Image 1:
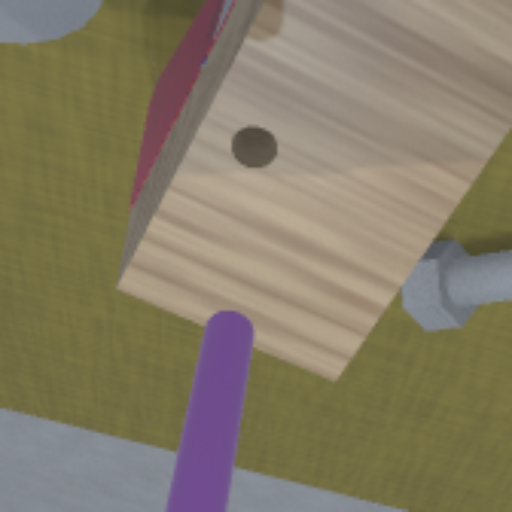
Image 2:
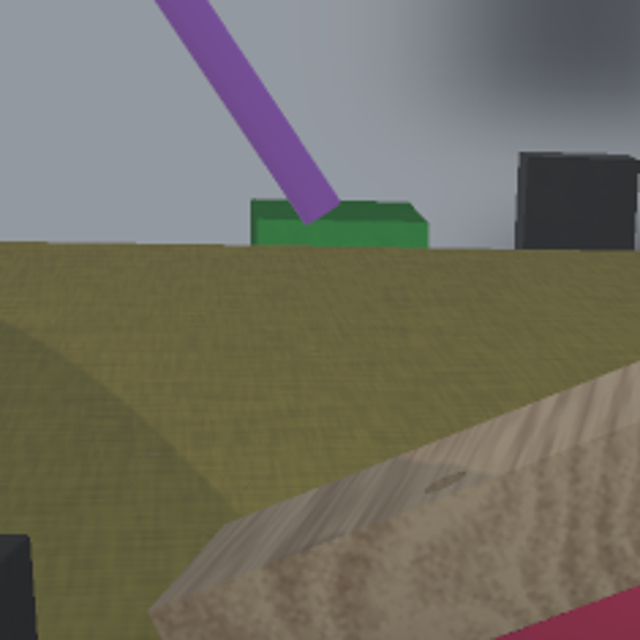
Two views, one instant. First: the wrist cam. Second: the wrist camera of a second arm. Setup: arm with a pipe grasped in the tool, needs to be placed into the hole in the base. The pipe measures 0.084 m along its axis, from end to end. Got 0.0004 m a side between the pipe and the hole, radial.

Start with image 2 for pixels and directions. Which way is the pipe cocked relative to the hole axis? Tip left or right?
Right
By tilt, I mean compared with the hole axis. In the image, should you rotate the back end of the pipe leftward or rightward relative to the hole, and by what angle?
Rightward, 9°
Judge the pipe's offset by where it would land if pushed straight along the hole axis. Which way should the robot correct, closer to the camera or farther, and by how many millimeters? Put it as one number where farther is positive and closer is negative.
+1 mm
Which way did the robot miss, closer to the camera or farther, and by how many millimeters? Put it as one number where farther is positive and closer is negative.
-1 mm
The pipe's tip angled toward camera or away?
away
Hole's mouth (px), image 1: (254, 147)
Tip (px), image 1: (229, 332)
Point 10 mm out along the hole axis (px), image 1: (251, 178)
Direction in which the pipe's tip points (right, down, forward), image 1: [-0.01, -0.61, 0.79]
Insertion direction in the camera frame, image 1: [-0.02, -0.73, 0.68]
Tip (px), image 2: (322, 213)
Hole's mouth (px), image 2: (444, 482)
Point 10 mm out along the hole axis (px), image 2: (421, 432)
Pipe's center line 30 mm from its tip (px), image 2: (221, 61)
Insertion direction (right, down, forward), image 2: [0.39, 0.90, 0.19]
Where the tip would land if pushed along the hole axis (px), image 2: (447, 483)
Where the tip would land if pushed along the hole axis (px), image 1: (246, 148)
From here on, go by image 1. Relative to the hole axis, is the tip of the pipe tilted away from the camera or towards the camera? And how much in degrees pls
Away, 9°
